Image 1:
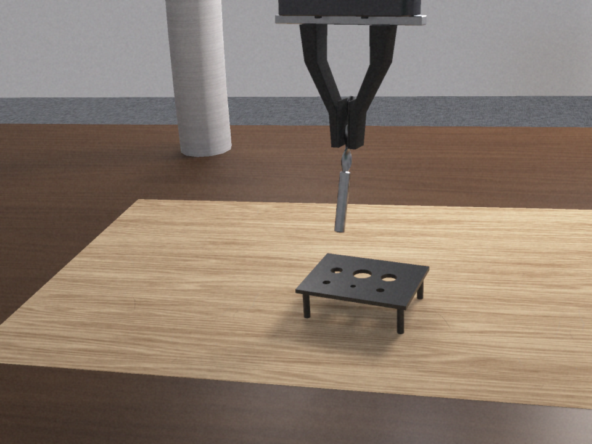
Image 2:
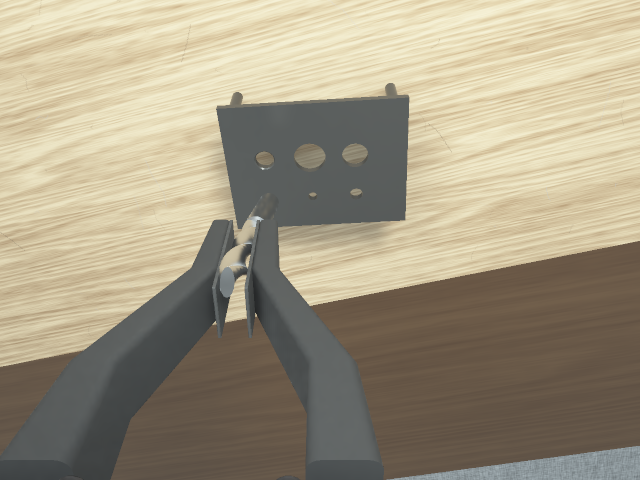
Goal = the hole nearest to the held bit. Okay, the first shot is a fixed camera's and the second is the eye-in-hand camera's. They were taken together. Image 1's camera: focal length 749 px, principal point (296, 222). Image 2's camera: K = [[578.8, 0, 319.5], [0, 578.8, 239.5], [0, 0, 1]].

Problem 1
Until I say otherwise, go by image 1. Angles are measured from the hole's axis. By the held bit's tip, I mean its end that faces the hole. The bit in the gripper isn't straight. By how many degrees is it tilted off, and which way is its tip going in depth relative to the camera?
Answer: 20°, tip toward the camera
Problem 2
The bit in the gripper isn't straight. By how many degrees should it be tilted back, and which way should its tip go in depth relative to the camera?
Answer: 20°, tip away from the camera
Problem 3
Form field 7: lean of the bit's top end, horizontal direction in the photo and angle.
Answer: Right, 8°
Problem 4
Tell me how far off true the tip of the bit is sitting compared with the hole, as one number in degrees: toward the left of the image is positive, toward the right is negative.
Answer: 8°
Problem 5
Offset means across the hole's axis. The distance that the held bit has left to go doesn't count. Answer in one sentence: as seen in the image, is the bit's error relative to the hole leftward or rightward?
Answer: Its error is rightward.
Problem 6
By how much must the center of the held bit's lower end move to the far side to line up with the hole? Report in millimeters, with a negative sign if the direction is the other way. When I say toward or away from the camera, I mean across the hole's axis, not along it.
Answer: 3
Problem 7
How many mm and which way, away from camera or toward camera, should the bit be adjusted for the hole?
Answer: 3 mm away from the camera.
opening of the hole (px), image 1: (336, 270)
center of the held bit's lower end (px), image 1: (339, 232)
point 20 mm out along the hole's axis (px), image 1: (335, 245)
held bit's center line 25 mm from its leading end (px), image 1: (342, 198)
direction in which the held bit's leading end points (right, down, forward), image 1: [-0.10, 0.99, 0.05]
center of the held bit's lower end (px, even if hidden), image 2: (269, 202)
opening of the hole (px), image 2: (264, 160)
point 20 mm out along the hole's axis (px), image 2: (261, 183)
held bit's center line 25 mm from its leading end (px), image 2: (262, 215)
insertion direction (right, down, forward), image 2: [0.00, -0.60, 0.80]
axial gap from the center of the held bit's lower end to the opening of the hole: 32 mm
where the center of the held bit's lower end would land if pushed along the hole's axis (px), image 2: (274, 163)
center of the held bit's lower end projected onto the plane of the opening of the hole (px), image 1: (340, 271)
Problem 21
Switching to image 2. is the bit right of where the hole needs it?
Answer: yes
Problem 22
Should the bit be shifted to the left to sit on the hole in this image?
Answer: Yes
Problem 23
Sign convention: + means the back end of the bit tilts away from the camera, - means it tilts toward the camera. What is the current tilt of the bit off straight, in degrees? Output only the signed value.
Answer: -21
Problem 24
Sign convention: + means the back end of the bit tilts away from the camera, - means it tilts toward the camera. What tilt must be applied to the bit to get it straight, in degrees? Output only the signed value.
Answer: +21
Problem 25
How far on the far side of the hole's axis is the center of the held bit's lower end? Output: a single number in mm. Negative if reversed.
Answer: 1
